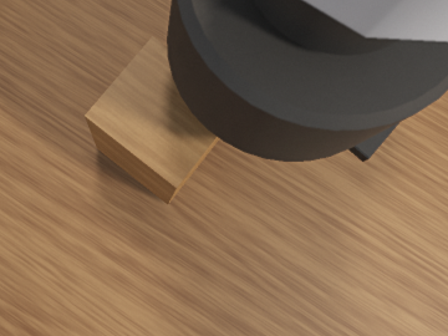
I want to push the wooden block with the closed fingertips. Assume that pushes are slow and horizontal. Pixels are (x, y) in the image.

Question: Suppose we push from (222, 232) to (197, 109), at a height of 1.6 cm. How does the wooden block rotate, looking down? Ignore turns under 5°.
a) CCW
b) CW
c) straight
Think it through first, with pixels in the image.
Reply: In the image, it goes mostly up.
The center of mass is at (161, 128). Projected to the push's height, it's at (159, 136).
The push's line passes right of the center of mass.
Pushing up, right of the center of mass, turns it counterclockwise.
Answer: a
